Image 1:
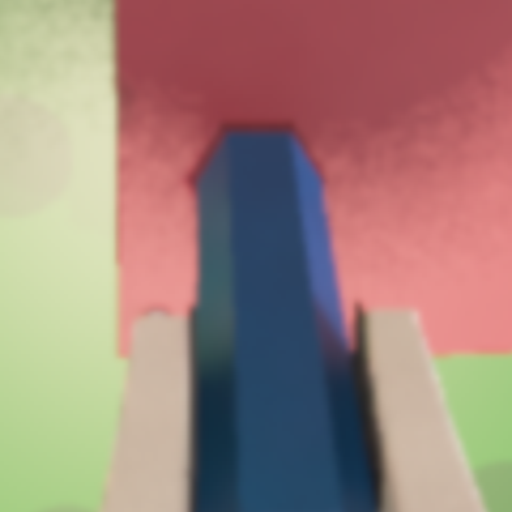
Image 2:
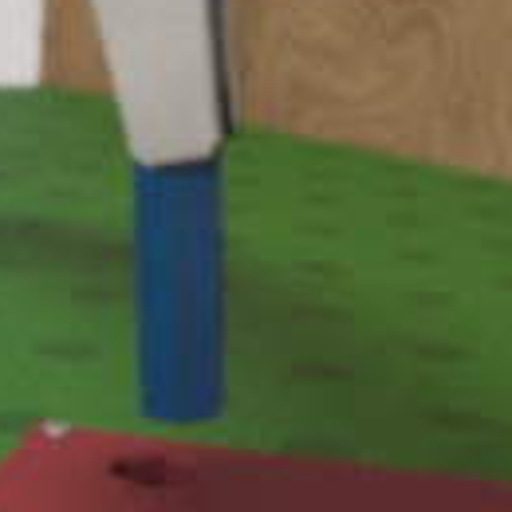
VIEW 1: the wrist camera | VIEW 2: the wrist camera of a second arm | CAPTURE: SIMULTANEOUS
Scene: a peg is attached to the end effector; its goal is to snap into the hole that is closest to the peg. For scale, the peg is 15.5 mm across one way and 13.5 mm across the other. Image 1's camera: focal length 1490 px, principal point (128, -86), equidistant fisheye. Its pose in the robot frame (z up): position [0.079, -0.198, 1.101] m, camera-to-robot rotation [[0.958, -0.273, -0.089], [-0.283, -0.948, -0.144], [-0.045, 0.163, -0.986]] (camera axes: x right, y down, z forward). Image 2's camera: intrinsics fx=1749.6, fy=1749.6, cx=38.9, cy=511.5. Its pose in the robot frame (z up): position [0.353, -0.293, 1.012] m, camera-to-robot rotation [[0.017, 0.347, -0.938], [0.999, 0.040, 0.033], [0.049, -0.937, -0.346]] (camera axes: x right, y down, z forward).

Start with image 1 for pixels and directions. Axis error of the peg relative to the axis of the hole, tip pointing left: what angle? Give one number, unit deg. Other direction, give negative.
-1
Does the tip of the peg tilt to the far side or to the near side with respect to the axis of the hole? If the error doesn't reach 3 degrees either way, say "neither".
near side
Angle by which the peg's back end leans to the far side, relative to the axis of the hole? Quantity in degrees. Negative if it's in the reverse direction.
6
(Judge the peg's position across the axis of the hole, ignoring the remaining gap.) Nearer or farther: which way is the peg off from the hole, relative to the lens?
Nearer
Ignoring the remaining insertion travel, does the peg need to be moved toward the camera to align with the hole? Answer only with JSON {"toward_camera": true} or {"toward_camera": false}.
{"toward_camera": false}
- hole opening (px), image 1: (254, 180)
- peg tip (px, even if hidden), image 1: (258, 180)
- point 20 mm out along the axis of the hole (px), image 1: (260, 236)
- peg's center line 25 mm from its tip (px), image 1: (266, 277)
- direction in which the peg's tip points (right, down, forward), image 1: [0.05, -0.26, 0.96]
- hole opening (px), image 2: (156, 469)
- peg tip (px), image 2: (183, 412)
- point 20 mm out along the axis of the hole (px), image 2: (164, 357)
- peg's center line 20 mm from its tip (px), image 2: (180, 296)
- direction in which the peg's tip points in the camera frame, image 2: [0.05, 0.95, 0.32]
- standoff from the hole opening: 10.7 mm
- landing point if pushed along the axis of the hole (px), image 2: (178, 472)
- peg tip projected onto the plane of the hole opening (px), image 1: (255, 152)
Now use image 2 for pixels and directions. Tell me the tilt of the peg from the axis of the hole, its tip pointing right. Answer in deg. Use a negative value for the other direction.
6
